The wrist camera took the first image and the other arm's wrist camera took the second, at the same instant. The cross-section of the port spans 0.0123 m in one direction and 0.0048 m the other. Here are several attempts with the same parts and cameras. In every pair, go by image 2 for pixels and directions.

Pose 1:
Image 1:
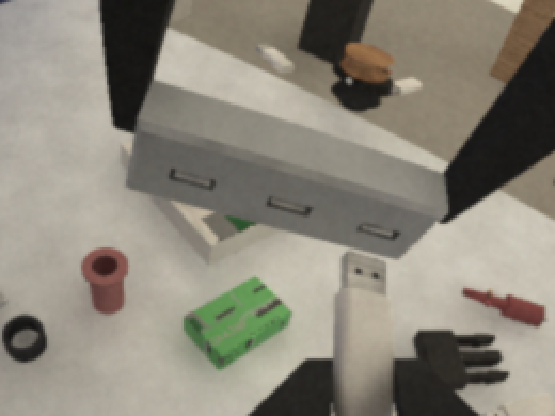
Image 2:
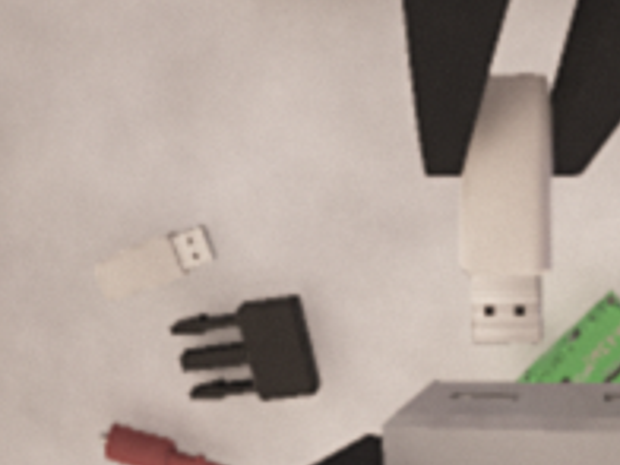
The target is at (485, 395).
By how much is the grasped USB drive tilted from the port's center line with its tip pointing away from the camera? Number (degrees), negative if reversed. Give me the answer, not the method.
0
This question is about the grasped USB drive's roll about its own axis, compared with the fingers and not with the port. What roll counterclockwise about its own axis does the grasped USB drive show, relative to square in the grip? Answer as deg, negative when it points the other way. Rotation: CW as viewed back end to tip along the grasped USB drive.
-29

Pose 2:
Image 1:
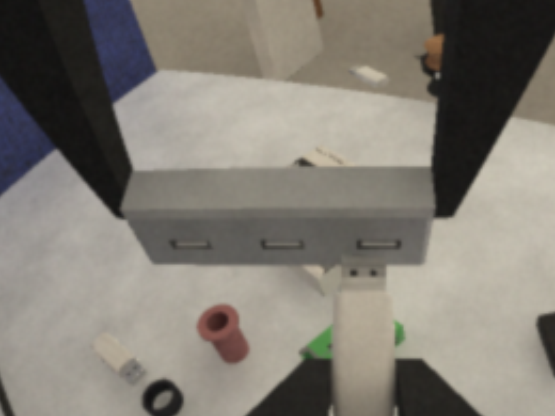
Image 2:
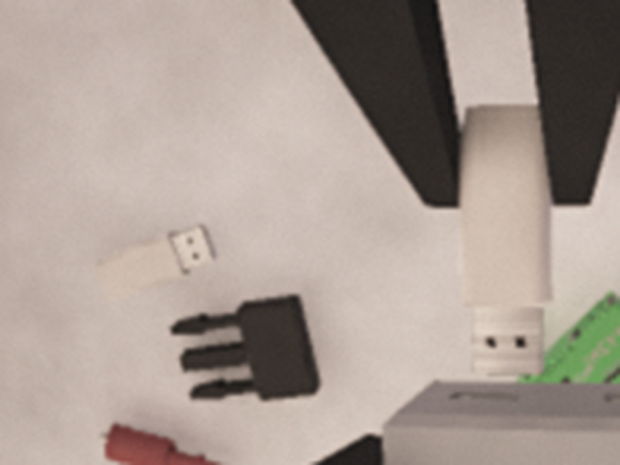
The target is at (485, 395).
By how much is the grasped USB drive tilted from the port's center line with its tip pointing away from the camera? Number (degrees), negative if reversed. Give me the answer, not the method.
0
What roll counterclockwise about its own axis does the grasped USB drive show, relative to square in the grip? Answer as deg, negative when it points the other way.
-2

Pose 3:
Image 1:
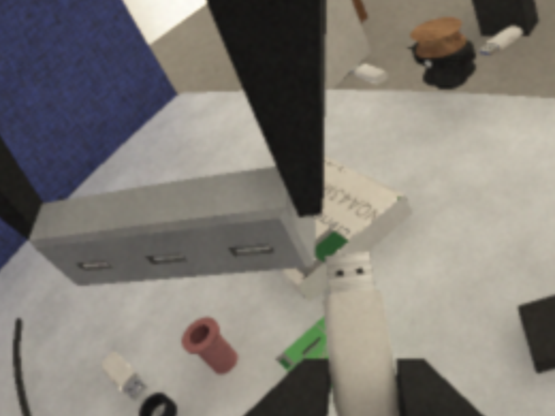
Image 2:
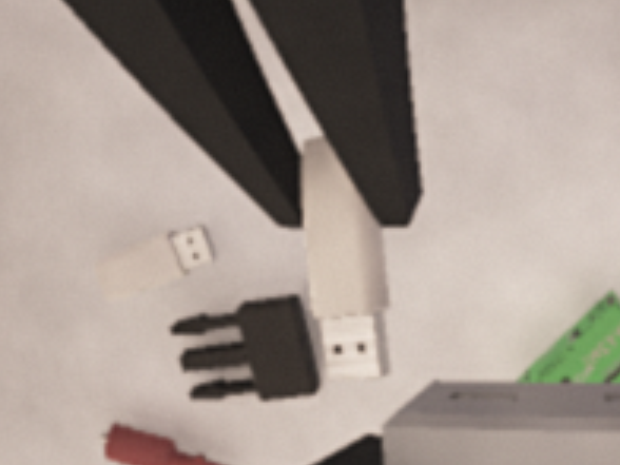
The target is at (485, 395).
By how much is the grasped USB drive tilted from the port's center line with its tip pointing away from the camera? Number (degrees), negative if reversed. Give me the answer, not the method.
-7
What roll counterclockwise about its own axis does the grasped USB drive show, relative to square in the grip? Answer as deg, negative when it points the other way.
0

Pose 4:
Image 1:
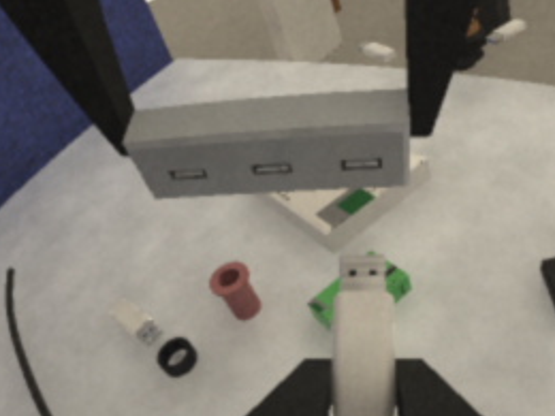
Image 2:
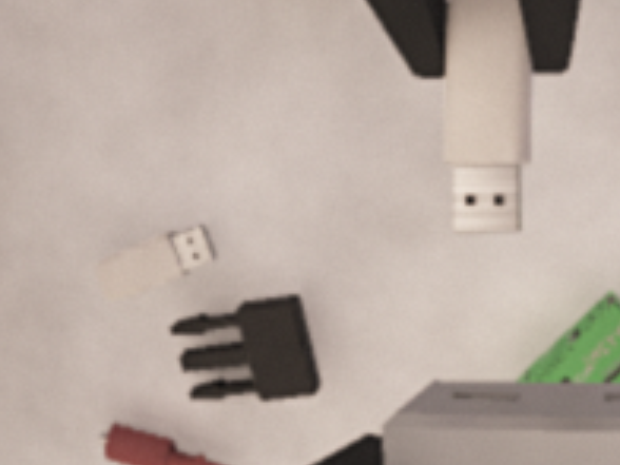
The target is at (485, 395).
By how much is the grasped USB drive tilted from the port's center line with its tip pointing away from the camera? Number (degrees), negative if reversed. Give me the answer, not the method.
-1
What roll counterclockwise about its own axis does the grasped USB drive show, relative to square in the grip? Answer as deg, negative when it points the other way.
2

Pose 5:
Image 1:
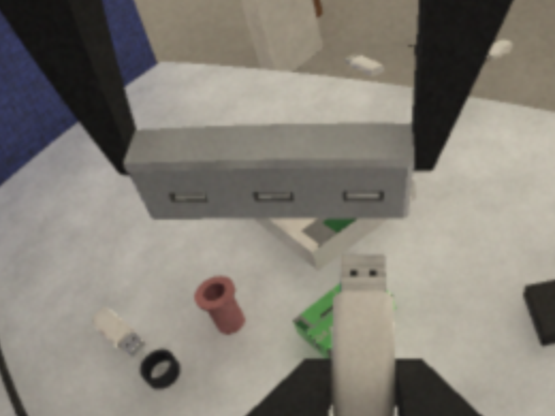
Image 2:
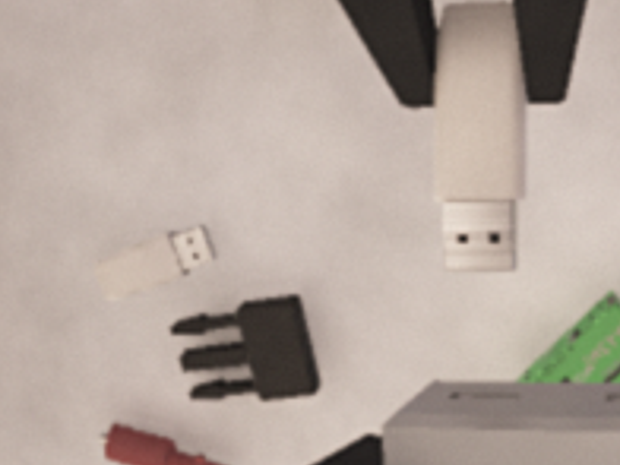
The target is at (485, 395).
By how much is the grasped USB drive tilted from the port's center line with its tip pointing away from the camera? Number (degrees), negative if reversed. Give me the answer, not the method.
0
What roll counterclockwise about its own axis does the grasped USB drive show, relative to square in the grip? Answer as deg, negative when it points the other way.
0

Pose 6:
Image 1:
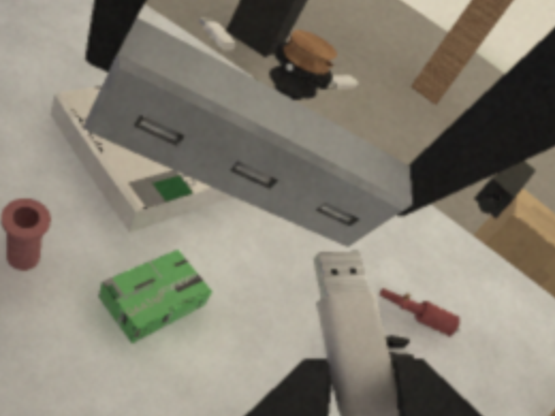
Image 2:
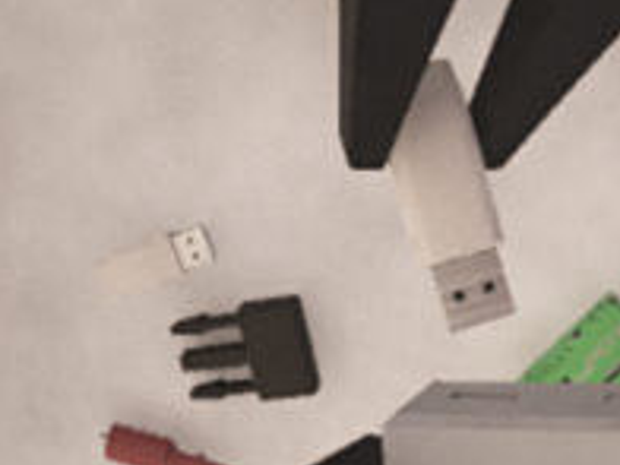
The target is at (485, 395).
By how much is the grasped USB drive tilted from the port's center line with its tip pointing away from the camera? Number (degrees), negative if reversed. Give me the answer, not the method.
-4
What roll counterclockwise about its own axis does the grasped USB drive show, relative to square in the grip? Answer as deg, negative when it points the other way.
-25
